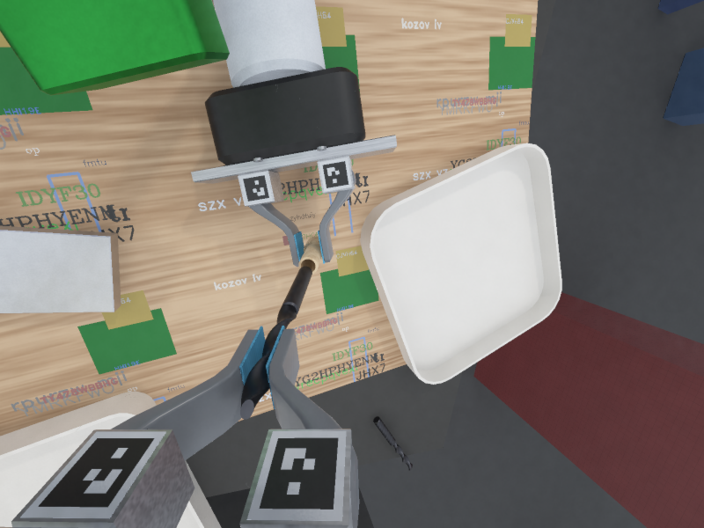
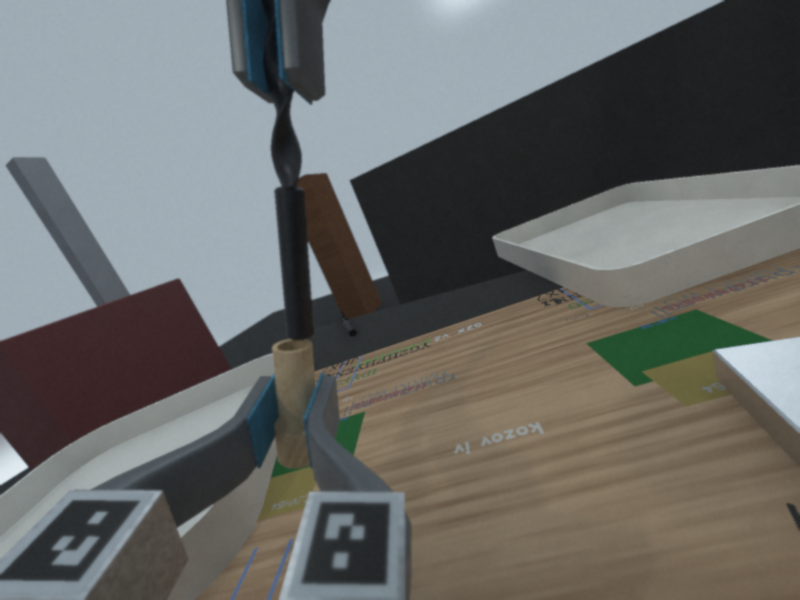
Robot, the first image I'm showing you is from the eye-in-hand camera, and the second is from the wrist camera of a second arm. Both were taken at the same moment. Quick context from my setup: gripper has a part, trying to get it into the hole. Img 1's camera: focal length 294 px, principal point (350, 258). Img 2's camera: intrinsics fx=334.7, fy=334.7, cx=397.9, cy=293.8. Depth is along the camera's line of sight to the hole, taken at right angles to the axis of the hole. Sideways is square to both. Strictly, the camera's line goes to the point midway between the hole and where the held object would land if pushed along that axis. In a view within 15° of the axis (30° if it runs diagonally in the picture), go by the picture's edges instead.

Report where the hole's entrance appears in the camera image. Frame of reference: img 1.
(308, 266)
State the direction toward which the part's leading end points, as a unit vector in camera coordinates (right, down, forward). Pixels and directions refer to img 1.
[0.03, -0.36, 0.93]
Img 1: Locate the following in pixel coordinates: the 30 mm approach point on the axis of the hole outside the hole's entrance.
(297, 292)
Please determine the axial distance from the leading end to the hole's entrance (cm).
0.15 cm
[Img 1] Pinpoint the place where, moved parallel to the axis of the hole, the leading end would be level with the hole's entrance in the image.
(306, 270)
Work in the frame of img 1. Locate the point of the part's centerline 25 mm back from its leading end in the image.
(296, 293)
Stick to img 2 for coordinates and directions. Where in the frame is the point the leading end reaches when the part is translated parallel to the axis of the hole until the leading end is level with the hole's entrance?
(301, 341)
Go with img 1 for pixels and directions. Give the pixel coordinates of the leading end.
(305, 271)
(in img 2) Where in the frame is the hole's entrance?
(292, 345)
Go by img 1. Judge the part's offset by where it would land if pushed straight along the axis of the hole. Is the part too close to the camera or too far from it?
Too far
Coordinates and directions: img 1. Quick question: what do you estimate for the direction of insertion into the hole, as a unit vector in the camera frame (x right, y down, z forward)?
[0.03, -0.36, 0.93]
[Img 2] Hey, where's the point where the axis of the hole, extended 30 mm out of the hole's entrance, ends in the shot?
(283, 232)
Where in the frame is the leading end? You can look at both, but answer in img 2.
(300, 336)
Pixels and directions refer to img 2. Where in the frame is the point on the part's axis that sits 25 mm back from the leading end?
(293, 246)
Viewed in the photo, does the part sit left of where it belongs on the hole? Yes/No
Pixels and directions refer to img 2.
No
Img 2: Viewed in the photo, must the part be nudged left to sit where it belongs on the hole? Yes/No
Yes
